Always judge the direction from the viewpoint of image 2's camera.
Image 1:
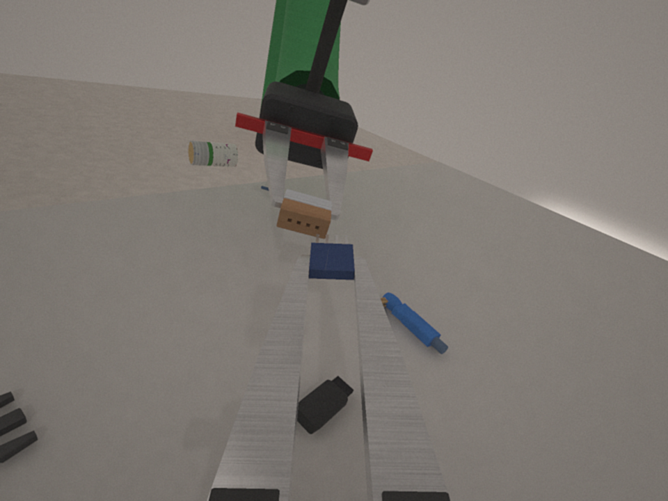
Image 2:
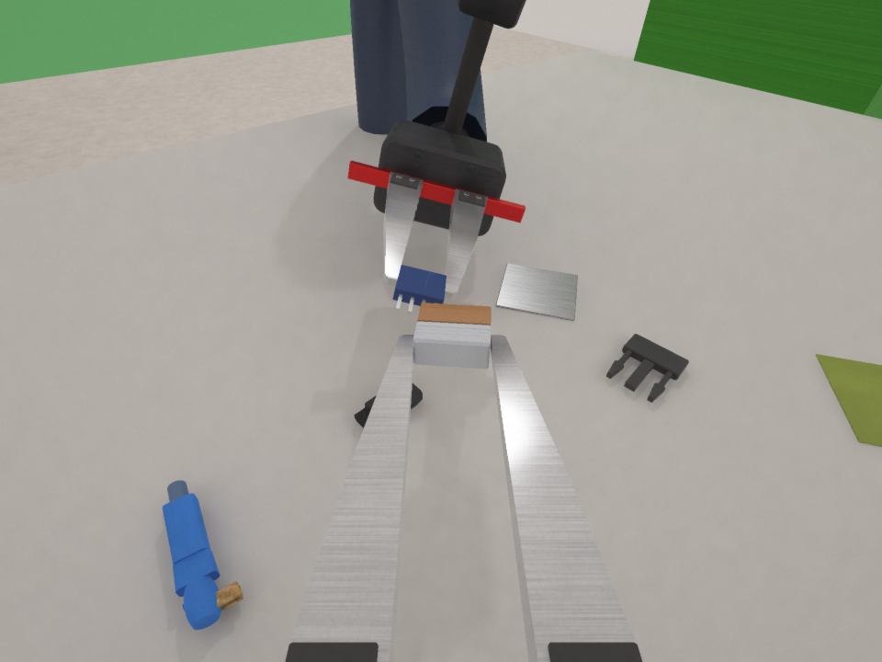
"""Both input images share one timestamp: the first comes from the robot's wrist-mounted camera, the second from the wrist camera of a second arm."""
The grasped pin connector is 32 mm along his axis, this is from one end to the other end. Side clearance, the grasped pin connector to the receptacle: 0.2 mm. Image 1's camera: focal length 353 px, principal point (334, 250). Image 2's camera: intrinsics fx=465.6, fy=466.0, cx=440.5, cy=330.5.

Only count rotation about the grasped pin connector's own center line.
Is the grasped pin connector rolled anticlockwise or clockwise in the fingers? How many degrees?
0°
